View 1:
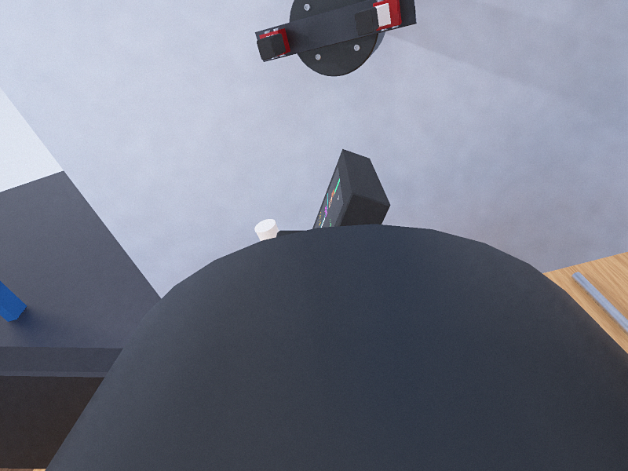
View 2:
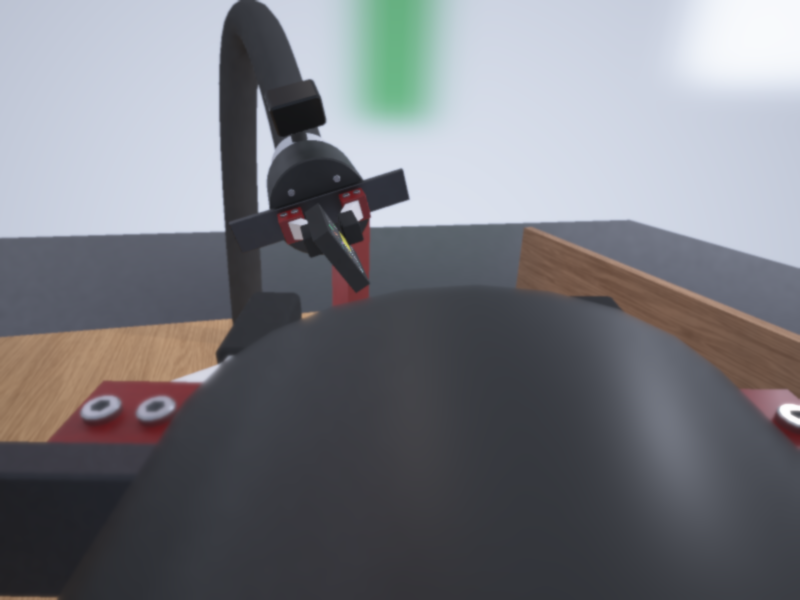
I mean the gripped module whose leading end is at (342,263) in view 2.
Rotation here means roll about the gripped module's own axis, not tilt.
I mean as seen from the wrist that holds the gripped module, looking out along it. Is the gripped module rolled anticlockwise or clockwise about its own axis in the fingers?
Clockwise
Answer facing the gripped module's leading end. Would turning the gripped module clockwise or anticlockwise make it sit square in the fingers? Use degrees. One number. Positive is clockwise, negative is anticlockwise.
19
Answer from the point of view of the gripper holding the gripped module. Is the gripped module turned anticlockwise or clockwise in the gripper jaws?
Clockwise
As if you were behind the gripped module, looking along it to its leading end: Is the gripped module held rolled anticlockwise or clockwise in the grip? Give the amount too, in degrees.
Clockwise, 19 degrees
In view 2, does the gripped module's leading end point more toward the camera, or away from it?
Toward
